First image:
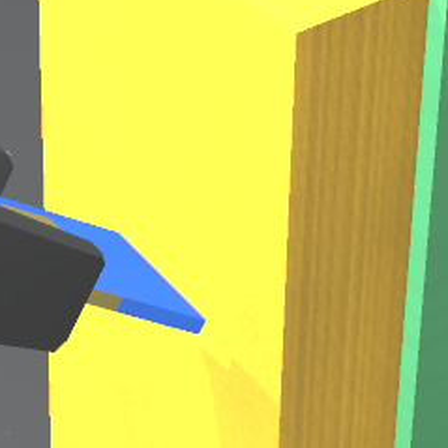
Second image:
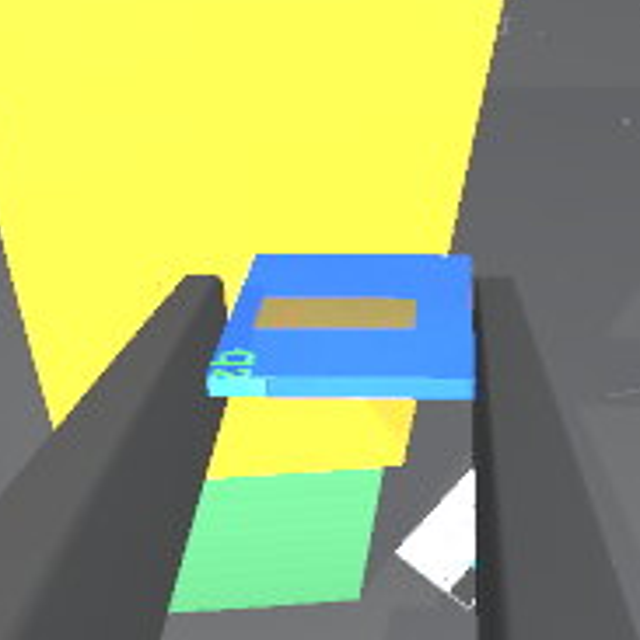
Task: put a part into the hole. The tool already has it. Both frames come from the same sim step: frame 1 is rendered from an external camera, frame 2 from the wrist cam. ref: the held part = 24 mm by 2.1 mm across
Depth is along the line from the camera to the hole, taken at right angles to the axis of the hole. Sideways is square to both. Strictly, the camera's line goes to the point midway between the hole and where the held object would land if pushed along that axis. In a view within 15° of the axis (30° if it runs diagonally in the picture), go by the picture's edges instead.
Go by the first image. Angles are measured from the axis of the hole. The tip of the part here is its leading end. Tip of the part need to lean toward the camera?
Yes

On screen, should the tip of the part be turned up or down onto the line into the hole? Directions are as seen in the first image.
up

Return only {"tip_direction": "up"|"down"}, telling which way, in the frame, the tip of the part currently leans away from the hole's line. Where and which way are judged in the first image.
{"tip_direction": "down"}

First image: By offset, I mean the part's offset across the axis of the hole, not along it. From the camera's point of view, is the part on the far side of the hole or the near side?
The near side

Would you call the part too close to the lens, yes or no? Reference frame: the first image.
Yes

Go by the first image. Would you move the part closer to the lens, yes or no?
No

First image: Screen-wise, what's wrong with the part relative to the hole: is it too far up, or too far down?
It's too far up on the screen.

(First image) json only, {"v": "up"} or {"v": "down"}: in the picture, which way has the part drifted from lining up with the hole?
{"v": "up"}

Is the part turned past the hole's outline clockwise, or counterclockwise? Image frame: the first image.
counterclockwise
